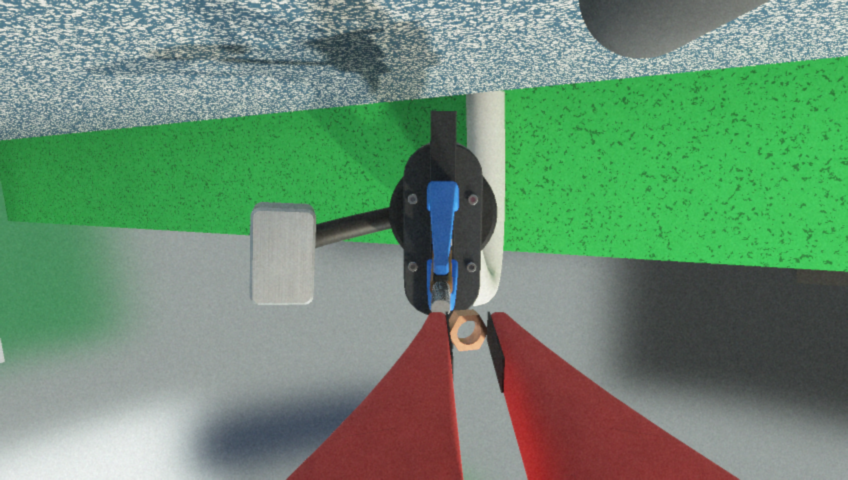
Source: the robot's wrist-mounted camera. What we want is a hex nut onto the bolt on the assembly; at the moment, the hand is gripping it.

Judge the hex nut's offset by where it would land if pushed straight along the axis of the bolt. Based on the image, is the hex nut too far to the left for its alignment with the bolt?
No
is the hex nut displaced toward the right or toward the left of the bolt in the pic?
toward the right
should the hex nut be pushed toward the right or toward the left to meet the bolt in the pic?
toward the left
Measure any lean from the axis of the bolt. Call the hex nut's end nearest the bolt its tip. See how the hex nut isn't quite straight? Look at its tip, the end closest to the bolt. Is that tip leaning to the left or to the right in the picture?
Left
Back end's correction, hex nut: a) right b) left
b
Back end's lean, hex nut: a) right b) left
a
